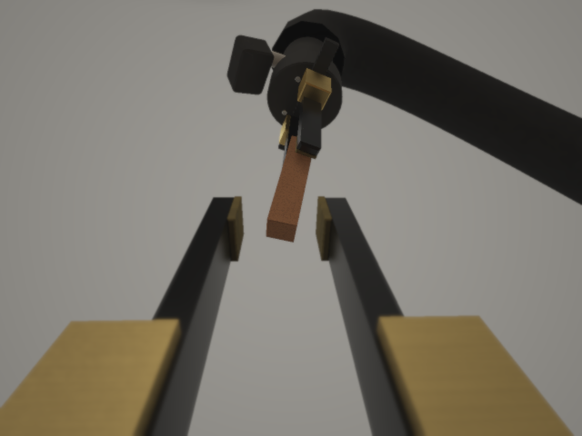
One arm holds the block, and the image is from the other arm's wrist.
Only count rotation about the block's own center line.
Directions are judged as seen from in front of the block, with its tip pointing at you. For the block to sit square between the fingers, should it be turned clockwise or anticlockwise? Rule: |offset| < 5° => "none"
Clockwise
